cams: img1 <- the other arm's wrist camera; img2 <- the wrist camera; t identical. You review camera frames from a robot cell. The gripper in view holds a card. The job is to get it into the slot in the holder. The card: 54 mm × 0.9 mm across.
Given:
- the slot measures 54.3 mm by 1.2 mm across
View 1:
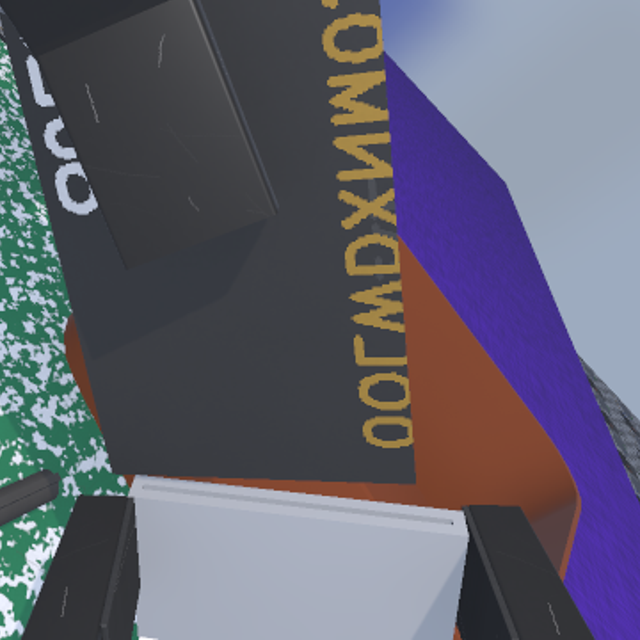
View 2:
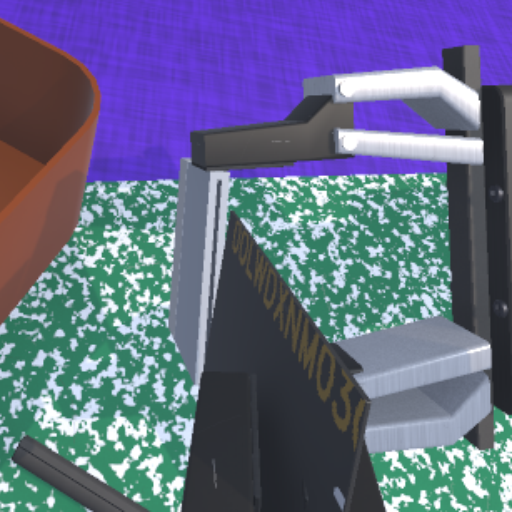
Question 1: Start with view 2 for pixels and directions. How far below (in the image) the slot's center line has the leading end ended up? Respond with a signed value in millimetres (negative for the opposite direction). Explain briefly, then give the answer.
Leading end at (215, 307), slot at (212, 278)
Gap along the axis ≈ 5.0 mm
Pushed straight in, it lands at (211, 302)
Its miss has a component of 23.7 px down in the image
Scale that way ≈ 3.65 px/mm
Offset = 23.7 / 3.65 = 6.5 mm
Answer: 6.5
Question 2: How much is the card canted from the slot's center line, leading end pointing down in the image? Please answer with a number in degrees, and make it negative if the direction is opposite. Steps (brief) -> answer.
Leading end at (215, 307)
50 mm back along its center line: (263, 423)
If it were straight, that would be at (272, 386)
The difference has a component of 37.6 px down in the image
At about 5.24 px/mm, that's 37.6 / 5.24 = 7.2 mm
Its rear end leans asin(7.2 / 50) = 8° that way, so its leading end points up in the image
Answer: -8
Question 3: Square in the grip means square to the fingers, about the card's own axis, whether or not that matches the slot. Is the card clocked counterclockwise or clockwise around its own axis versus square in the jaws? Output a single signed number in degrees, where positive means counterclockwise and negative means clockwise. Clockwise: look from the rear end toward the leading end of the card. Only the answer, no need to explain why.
-9
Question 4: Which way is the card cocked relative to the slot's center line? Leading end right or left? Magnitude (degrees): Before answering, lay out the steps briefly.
Leading end at (215, 307)
50 mm back along its center line: (263, 423)
If it were straight, that would be at (272, 386)
The difference has a component of 7.6 px left
At about 5.05 px/mm, that's 7.6 / 5.05 = 1.5 mm
Its rear end leans asin(1.5 / 50) = 2° that way, so its leading end points right
Answer: 2° right
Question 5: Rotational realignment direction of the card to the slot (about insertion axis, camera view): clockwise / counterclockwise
counterclockwise
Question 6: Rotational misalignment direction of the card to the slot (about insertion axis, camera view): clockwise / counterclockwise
clockwise
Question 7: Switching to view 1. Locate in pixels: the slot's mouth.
(292, 503)
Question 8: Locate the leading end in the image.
(255, 478)
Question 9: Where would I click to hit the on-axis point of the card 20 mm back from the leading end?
(239, 379)
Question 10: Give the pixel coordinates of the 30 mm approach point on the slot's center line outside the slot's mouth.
(297, 358)
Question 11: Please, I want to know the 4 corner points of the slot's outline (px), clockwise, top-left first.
(149, 484), (445, 518), (446, 524), (147, 489)
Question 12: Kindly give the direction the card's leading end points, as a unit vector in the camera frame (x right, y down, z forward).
[0.15, 0.94, 0.32]
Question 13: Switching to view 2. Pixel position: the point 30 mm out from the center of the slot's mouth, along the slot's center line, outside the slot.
(240, 312)
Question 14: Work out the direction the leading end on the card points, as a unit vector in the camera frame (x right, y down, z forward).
[-0.15, -0.15, 0.98]
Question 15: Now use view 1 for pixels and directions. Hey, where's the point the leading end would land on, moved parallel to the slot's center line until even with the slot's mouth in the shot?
(255, 500)
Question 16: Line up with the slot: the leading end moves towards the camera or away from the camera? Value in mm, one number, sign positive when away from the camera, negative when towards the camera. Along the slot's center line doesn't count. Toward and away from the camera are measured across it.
-0.2
